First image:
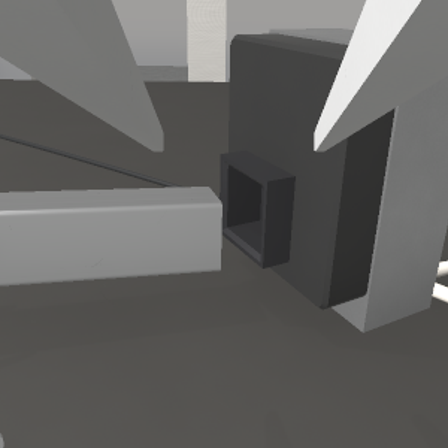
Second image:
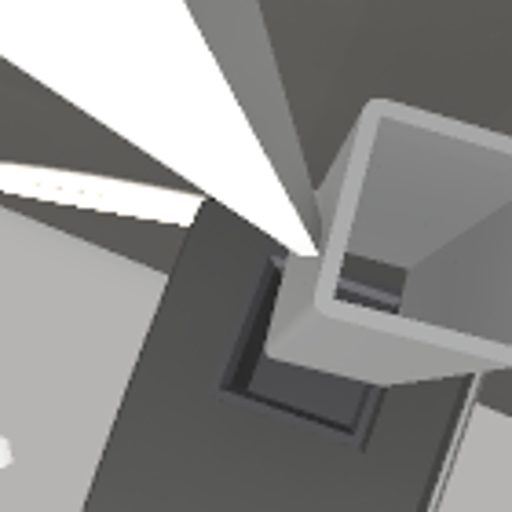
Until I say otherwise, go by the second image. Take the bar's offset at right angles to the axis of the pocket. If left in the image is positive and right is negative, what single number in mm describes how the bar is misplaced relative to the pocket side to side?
-8.5 mm
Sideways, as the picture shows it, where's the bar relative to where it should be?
Too far right
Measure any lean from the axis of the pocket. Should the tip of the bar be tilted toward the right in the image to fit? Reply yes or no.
yes
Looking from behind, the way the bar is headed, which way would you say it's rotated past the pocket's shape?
Counterclockwise.
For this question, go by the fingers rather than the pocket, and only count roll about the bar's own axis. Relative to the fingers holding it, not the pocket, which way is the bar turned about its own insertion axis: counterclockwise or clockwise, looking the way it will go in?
Clockwise
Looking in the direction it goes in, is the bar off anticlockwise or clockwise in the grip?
clockwise
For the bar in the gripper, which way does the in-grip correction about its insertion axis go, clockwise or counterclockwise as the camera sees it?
counterclockwise
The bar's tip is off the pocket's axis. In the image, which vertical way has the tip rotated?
Up
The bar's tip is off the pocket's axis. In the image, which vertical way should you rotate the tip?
Down
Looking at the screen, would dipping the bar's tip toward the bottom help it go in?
Yes
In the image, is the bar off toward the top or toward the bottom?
Top
